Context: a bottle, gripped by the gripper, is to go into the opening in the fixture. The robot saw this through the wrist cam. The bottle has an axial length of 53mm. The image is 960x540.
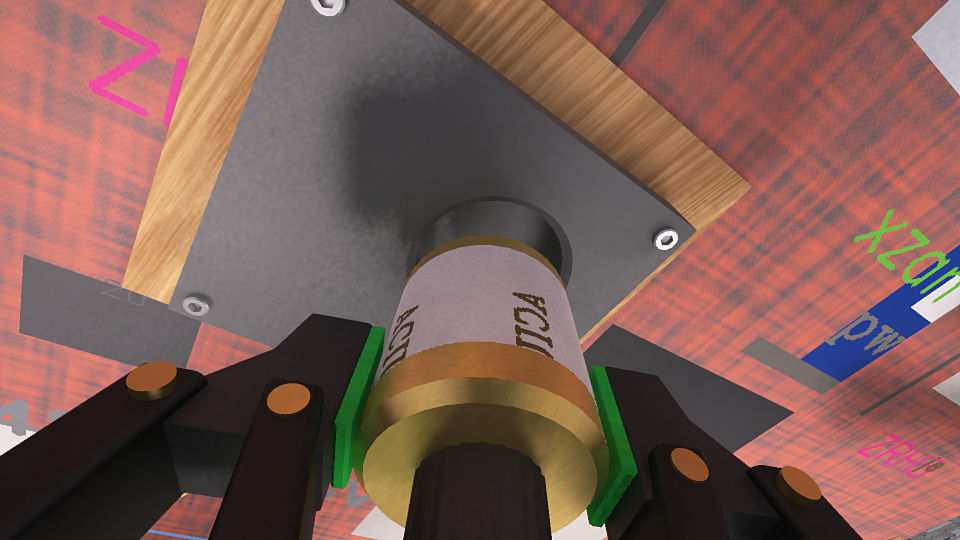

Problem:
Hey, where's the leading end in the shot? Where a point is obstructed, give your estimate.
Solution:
(484, 303)
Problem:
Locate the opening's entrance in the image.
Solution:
(490, 272)
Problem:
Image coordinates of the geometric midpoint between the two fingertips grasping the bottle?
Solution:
(482, 374)
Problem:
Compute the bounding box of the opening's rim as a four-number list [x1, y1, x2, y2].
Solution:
[415, 205, 564, 328]
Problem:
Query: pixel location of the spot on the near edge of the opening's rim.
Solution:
(481, 205)
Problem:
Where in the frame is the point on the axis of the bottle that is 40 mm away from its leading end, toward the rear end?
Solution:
(479, 474)
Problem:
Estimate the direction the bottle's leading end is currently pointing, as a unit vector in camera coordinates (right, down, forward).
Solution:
[0.03, -0.50, 0.86]
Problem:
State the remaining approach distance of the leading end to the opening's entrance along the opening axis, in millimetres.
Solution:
11.4 mm
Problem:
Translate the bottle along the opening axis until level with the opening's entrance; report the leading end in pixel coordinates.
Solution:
(480, 273)
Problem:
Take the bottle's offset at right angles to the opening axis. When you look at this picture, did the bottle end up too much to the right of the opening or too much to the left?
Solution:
left
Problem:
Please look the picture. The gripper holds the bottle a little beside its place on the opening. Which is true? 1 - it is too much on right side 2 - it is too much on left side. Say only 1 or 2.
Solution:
2
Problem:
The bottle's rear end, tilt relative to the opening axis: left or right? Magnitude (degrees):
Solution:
left, 5 degrees
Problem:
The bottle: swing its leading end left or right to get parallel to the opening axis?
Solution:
left
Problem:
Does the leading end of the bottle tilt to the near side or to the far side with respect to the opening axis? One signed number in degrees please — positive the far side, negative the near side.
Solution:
5
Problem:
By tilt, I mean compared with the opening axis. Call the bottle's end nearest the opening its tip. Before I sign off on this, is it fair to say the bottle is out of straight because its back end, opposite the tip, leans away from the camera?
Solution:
No
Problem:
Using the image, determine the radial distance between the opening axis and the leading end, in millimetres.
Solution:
2.2 mm
